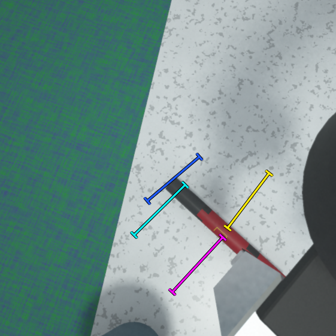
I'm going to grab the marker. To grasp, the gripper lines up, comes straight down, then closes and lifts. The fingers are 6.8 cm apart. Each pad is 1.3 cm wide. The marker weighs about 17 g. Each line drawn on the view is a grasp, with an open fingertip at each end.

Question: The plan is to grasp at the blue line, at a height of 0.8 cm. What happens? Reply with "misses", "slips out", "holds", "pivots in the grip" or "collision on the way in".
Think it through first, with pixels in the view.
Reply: Open fingertips: (147, 200) and (199, 156)
Way in: clear.
The fingers overlap it by 0.8 cm from their tips.
Width at the pads: 1.6 cm
Once gripped, the pads press on it head-on.
Weight: about 17 g
Center of mass: (223, 231), 6.8 cm horizontally from the middle of where it's gripped
The pads can hold that.
Answer: holds
